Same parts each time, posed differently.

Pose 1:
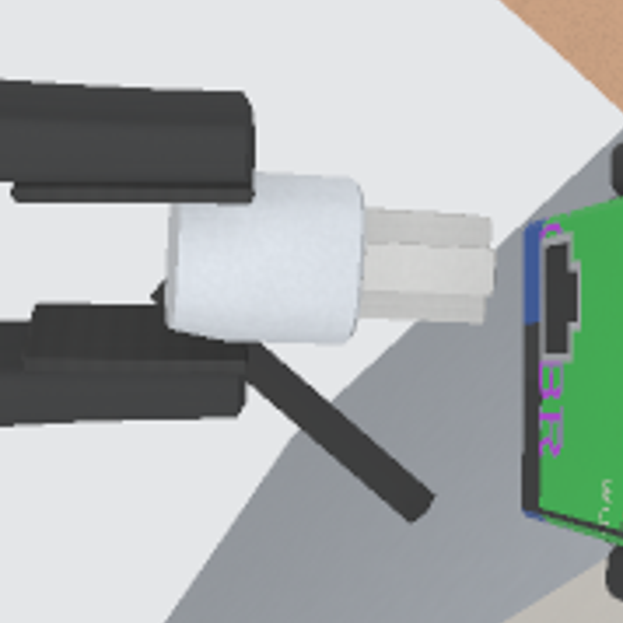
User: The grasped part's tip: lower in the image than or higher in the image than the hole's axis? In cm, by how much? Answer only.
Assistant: 0.31 cm higher
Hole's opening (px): (556, 298)

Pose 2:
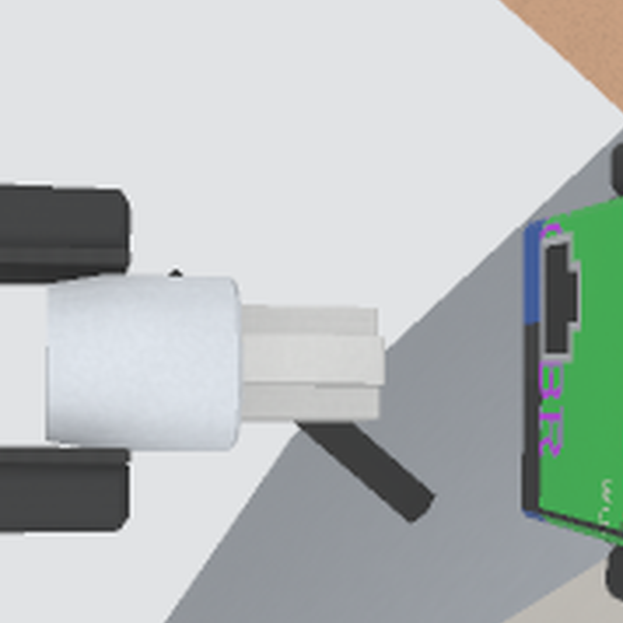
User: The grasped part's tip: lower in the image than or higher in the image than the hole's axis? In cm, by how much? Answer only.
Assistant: 0.77 cm lower
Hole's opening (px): (556, 298)
